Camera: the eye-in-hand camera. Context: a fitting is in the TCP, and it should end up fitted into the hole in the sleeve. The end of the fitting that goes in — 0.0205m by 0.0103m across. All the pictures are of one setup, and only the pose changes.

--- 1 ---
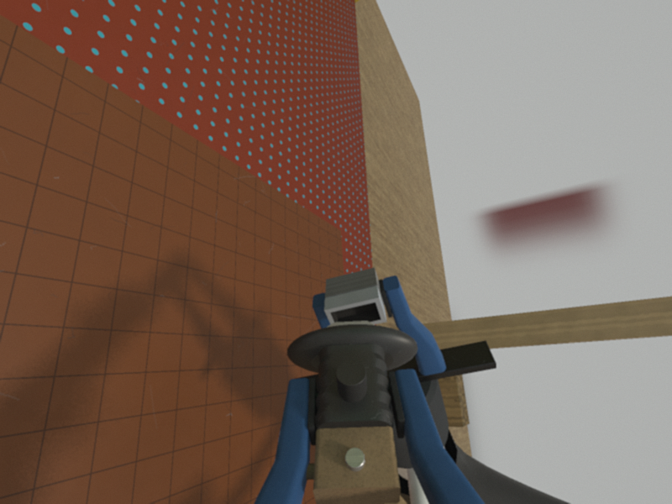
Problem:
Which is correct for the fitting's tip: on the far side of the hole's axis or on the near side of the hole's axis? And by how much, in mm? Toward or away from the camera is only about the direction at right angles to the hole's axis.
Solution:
near side, 4.2 mm
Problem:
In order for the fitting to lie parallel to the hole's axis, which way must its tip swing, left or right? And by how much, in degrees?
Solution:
right, 0.1°
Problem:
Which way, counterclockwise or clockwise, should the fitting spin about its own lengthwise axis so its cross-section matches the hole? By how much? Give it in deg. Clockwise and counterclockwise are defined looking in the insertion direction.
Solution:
counterclockwise, 13.2°
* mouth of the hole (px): (355, 316)
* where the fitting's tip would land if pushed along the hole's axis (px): (350, 309)
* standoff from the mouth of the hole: 11.3 mm

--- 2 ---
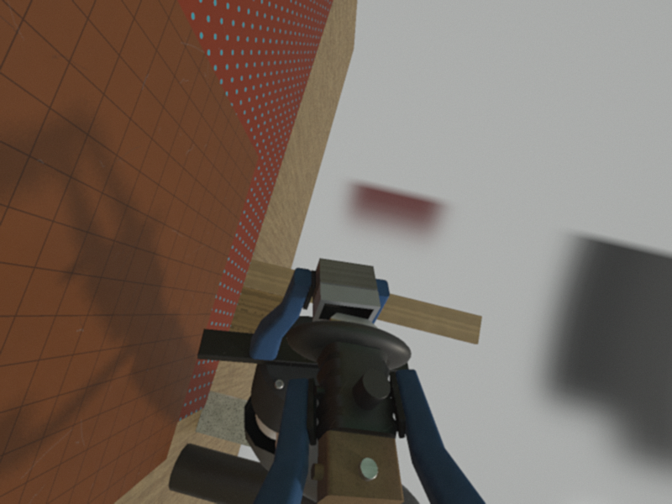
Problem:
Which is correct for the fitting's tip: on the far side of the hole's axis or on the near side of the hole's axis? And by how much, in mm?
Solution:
far side, 1.7 mm
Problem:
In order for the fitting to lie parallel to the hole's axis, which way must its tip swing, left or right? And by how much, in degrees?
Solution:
left, 1.7°
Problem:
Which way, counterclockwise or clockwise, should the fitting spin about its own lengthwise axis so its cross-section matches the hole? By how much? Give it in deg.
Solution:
counterclockwise, 5.6°
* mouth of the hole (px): (346, 314)
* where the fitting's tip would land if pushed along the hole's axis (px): (349, 316)
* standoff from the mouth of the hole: 2.3 mm

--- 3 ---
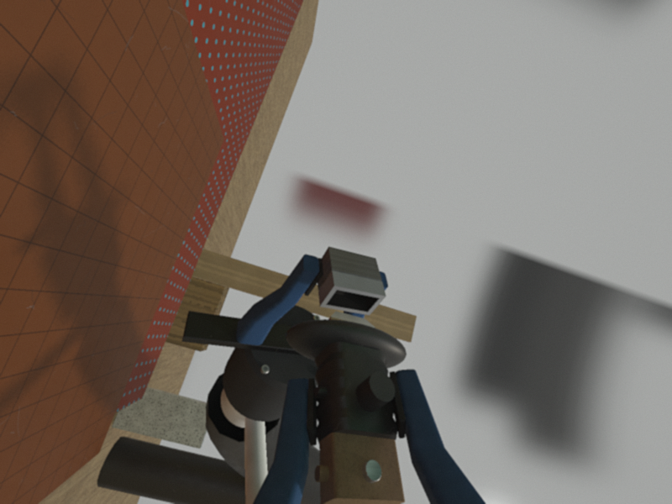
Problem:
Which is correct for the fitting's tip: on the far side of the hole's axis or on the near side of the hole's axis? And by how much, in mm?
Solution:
near side, 2.6 mm
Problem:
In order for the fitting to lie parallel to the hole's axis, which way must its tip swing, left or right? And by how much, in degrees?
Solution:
left, 3.5°
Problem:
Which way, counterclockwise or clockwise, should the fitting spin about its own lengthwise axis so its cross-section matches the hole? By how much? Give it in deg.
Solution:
counterclockwise, 2.3°
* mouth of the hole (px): (353, 301)
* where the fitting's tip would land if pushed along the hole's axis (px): (343, 299)
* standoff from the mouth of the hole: 10.2 mm

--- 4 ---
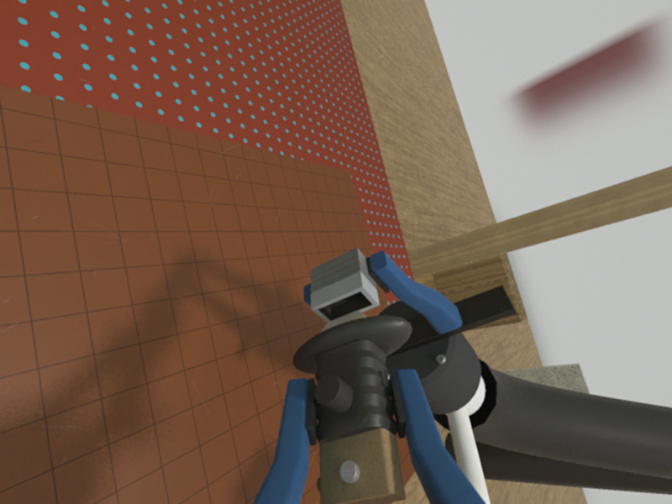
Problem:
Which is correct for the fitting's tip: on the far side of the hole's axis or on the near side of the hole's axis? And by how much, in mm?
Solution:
near side, 0.1 mm
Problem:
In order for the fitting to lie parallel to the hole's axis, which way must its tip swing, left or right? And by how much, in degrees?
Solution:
left, 0.2°
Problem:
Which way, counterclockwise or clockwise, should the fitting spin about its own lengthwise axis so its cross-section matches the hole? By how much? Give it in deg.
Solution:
0.0°
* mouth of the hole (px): (345, 307)
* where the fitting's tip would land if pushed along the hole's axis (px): (346, 306)
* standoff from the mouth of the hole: 6.9 mm

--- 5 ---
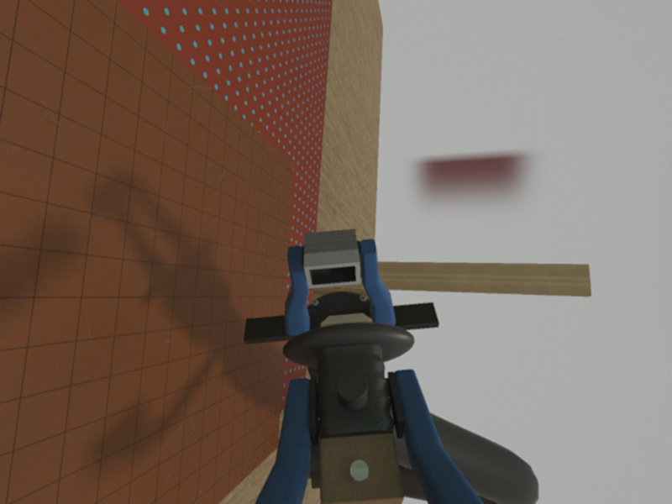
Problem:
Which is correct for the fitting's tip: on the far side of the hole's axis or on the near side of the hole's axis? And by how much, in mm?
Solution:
near side, 0.3 mm
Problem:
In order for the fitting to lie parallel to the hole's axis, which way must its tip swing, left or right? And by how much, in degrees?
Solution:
0.0°
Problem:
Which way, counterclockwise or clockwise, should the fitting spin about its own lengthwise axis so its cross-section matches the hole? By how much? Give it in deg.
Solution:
0.0°
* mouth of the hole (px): (333, 275)
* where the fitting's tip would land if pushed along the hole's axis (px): (342, 274)
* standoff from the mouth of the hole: 25.1 mm
